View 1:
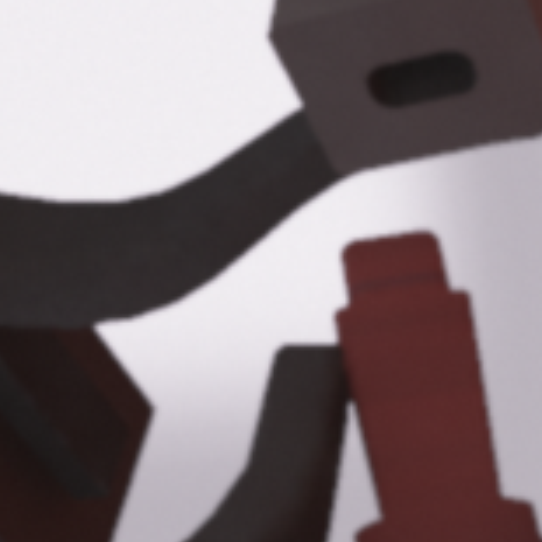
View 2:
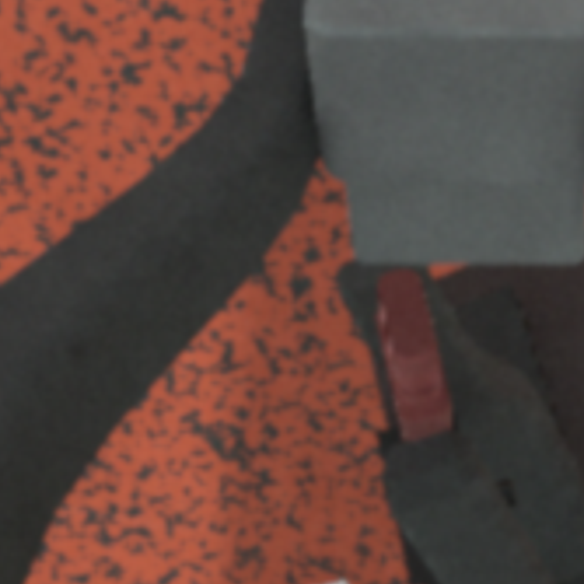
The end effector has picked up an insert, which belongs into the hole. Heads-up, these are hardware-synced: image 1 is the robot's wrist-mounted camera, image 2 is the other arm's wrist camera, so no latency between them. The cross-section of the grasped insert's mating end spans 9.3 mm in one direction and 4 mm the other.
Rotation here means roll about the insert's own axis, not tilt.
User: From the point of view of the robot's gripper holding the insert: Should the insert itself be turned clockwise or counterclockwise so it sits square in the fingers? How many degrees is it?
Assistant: clockwise, 0.2°
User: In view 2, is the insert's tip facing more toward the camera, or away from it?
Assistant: toward
